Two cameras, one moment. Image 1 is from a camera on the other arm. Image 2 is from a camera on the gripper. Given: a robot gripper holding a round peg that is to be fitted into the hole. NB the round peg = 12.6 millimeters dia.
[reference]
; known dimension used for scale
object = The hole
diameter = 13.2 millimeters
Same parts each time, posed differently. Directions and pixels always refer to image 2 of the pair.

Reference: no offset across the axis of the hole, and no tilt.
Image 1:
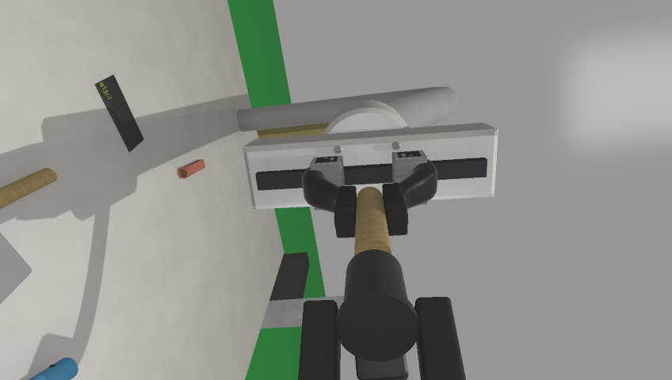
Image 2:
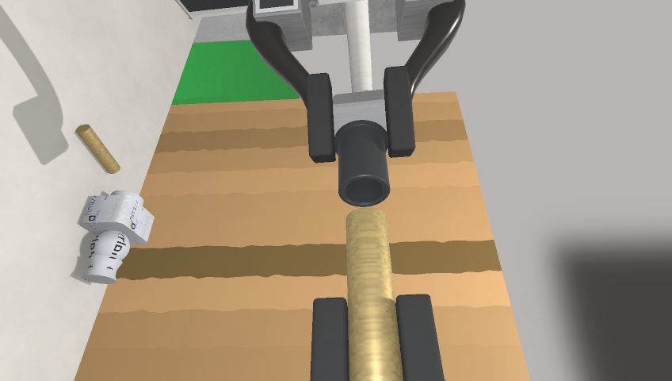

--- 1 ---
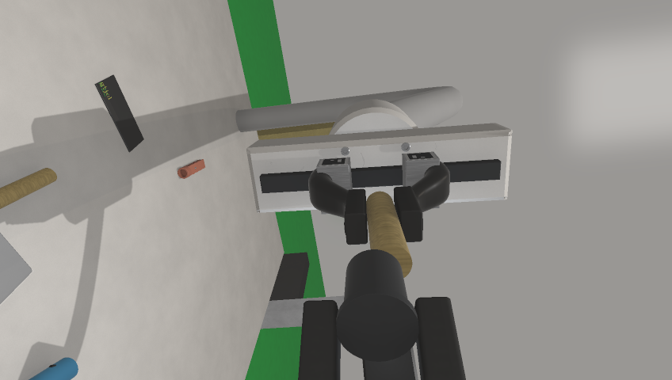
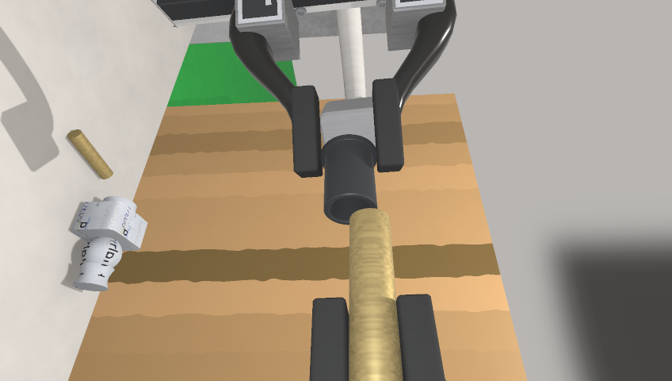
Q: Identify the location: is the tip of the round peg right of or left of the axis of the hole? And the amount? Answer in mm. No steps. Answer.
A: right, 6 mm

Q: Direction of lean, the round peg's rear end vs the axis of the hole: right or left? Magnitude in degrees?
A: left, 2°

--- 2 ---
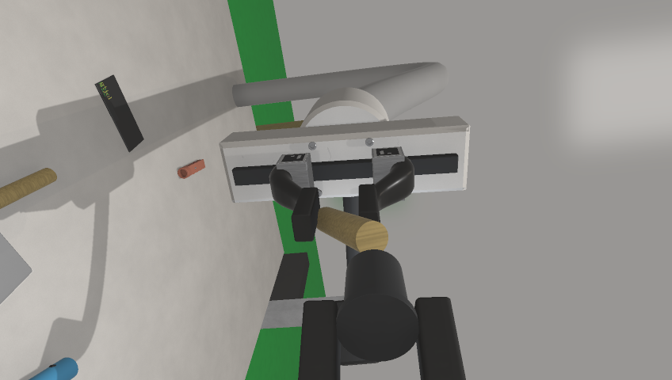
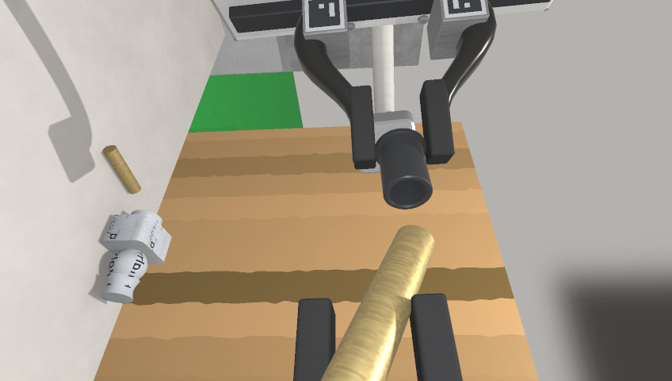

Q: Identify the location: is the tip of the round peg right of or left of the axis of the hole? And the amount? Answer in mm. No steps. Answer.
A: 0 mm

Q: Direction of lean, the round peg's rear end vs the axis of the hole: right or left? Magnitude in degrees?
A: left, 21°

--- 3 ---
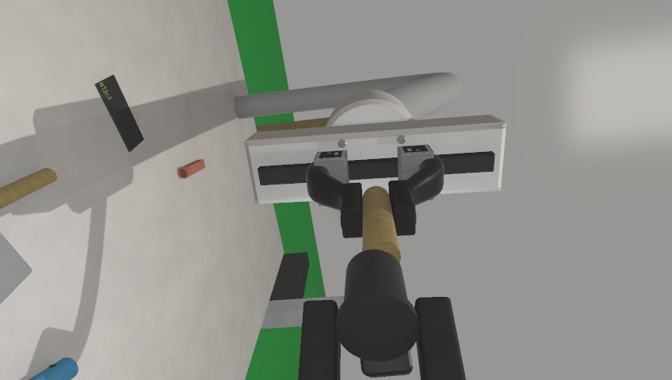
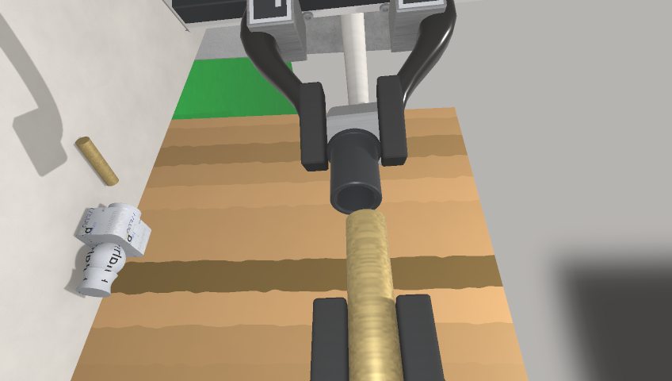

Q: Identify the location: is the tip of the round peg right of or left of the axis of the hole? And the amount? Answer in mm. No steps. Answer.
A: right, 3 mm

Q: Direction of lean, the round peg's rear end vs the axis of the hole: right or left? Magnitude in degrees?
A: 0°

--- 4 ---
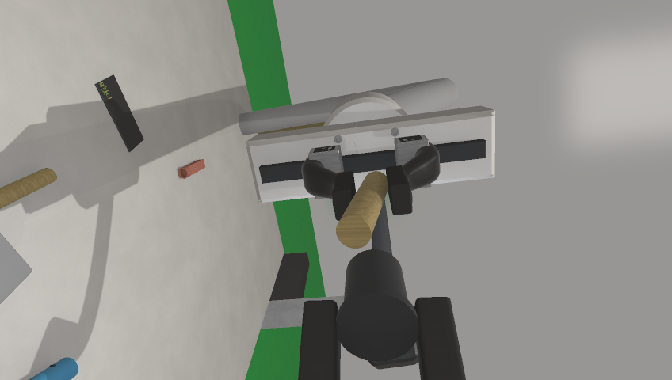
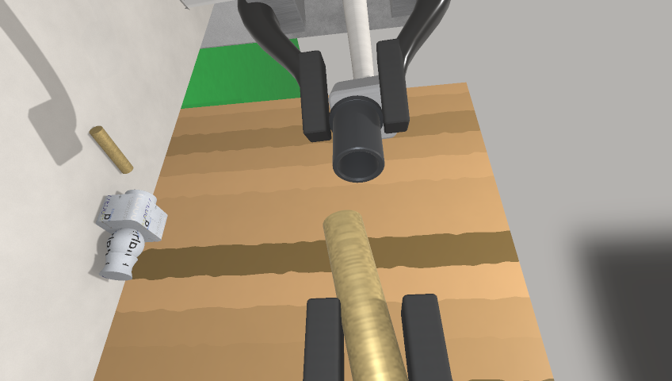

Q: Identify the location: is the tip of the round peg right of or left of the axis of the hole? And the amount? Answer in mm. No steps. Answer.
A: left, 6 mm

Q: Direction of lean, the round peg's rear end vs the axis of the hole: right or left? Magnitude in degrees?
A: right, 11°
